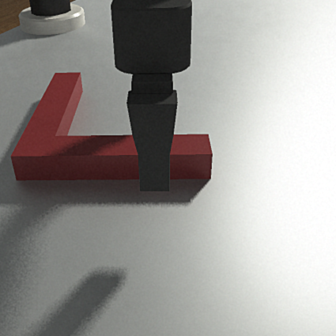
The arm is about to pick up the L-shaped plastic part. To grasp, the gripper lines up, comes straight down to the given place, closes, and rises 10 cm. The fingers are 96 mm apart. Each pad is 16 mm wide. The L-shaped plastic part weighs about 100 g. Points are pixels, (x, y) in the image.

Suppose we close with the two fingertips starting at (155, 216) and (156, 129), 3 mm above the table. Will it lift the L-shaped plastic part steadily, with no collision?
Yes.
